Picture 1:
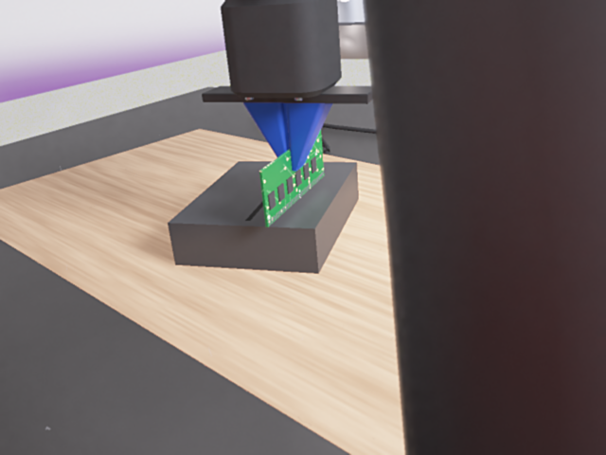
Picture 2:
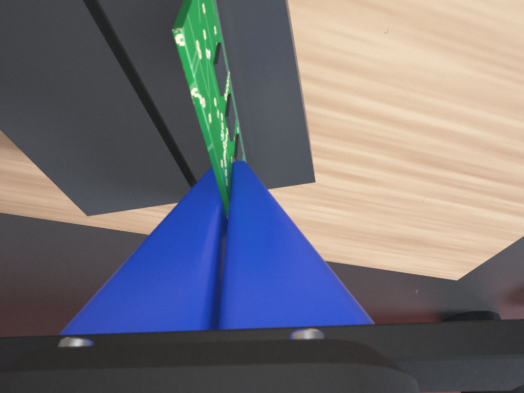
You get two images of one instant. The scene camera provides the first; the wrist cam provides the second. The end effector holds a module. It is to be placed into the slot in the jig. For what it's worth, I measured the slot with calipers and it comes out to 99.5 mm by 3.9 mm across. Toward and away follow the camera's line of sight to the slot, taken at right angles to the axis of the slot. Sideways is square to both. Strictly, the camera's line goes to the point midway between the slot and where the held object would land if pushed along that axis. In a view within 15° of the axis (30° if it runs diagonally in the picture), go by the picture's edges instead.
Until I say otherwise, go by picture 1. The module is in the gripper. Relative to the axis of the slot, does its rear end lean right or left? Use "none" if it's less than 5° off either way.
none
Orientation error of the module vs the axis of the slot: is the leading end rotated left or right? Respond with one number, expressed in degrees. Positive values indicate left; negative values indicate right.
0.0
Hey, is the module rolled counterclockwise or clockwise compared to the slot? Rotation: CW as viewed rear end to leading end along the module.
clockwise
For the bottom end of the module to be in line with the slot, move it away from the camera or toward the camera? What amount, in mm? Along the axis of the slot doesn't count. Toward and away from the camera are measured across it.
away, 28.2 mm
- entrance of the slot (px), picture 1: (271, 194)
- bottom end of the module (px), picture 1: (297, 199)
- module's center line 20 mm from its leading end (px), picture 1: (295, 171)
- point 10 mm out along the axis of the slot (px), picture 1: (269, 181)
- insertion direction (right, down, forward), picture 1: [0.08, 0.91, 0.40]
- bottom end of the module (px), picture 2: (237, 127)
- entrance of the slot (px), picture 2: (136, 82)
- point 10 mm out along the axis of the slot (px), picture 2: (128, 101)
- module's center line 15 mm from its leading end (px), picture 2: (235, 158)
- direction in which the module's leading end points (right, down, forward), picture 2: [0.00, -0.76, 0.65]
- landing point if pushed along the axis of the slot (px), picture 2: (238, 119)
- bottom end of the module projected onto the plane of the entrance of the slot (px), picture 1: (298, 205)
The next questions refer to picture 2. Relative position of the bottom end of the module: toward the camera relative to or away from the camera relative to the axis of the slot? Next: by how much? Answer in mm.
away, 2.3 mm
